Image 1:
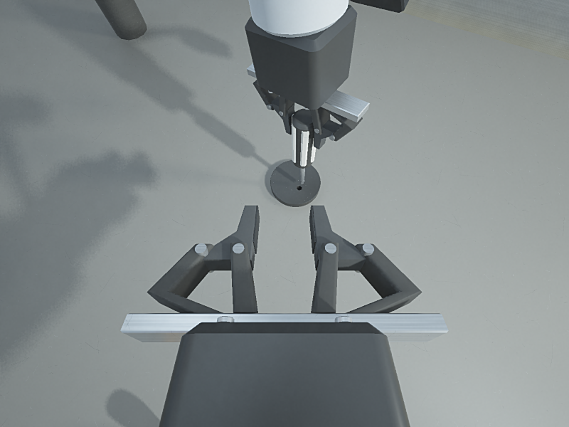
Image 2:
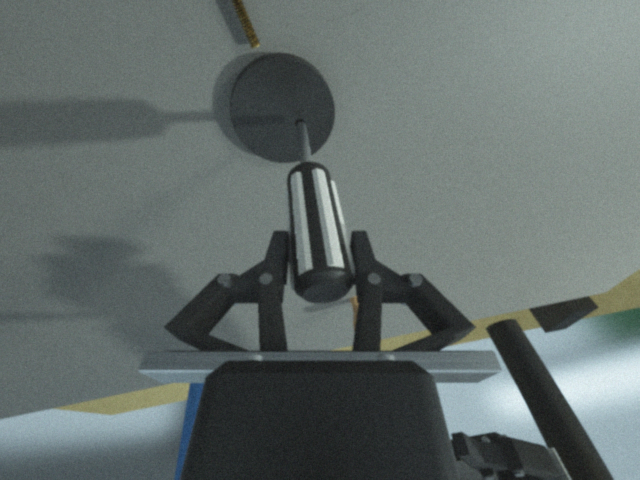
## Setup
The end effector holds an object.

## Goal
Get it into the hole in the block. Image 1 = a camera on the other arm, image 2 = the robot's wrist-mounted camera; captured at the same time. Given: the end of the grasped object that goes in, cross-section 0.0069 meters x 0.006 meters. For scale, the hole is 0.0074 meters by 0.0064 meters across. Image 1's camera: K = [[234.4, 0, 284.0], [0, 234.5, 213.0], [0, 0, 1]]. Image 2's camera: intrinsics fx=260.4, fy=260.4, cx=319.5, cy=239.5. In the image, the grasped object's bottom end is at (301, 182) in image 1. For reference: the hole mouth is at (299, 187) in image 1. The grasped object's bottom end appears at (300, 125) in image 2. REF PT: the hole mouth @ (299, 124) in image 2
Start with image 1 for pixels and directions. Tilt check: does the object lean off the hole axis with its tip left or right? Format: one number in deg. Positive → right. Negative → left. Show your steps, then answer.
Tip at (301, 182)
50 mm back along its center line: (302, 162)
If it were straight, that would be at (304, 161)
The difference has a component of 1.5 px left
At about 0.86 px/mm, that's 1.5 / 0.86 = 1.7 mm
Its tail end leans asin(1.7 / 50) = 2° that way, so its tip points right
=> 2
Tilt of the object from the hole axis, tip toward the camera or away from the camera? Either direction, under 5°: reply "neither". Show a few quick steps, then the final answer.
If it were straight, the object would be seen about 28° from end-on
It's seen about 27° from end-on
Its tail end leans 28 - 27 = 1° toward the camera, so its tip points away from the camera
=> neither
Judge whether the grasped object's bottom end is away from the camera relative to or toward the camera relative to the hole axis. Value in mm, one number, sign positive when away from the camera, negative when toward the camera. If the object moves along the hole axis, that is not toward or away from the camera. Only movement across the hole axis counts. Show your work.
Image 1: tip at (301, 182), hole at (299, 187)
Image 2: tip at (300, 125), hole at (299, 124)
Let g be the gap along the axis, d the offset away from image 1's camera, and s the offset to the right in image 1
s ≈ 2.3 mm
In image 1 it looks 7.6 mm out along the axis: 0.46 g + 0.89 d - 0.01 s = 7.6
In image 2 it looks 0.8 mm out along the axis: 0.44 g - 0.82 d - 0.36 s = 0.8
Solving: g = 10.0 mm, d = 3.4 mm
=> 3.4
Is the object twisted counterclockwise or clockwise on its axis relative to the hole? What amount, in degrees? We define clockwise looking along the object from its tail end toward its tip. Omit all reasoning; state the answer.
Counterclockwise, 1°
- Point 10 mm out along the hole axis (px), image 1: (299, 184)
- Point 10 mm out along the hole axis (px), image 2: (300, 131)
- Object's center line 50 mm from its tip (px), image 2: (307, 172)
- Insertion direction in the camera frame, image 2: [-0.14, -0.76, 0.63]
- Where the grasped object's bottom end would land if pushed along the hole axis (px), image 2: (299, 118)
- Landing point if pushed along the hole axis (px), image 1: (301, 185)
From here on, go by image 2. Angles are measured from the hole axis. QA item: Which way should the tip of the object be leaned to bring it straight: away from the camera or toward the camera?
The tip should be leaned 2° away from the camera.
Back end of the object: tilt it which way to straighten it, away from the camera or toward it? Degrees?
Toward the camera, 2°
